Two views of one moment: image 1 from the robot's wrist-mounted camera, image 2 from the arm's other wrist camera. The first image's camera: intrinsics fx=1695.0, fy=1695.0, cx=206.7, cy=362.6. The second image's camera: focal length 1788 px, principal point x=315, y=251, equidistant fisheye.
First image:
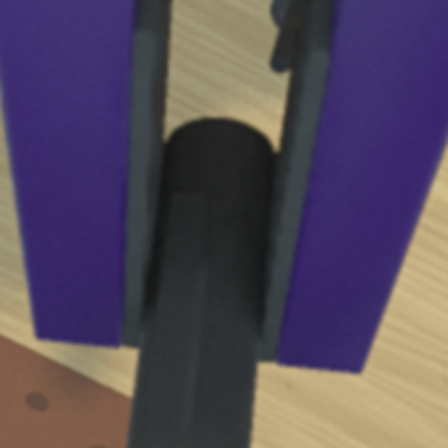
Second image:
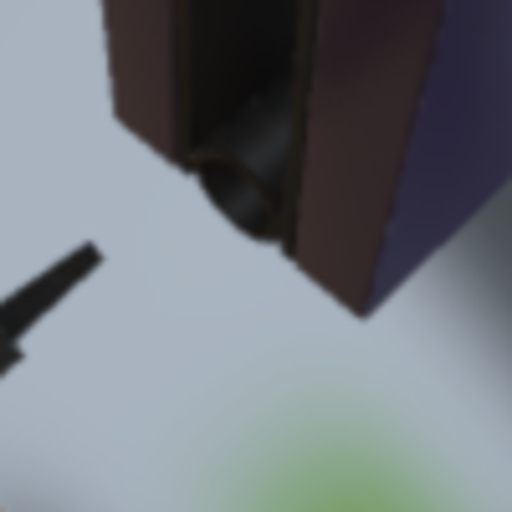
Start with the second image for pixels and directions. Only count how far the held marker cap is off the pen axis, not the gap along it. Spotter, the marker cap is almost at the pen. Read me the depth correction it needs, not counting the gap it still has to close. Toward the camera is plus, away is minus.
+1.6 mm
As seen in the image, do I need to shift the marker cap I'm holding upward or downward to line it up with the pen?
upward
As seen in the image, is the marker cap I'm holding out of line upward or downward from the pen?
downward
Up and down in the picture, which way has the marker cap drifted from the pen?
Down
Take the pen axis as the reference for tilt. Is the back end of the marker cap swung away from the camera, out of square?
Yes
